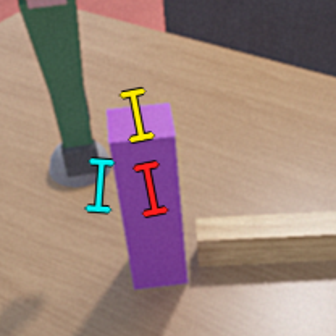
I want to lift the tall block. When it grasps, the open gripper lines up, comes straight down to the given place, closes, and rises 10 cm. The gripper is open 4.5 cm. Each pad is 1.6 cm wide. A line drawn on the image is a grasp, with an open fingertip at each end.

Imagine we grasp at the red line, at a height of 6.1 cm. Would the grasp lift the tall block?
Yes.
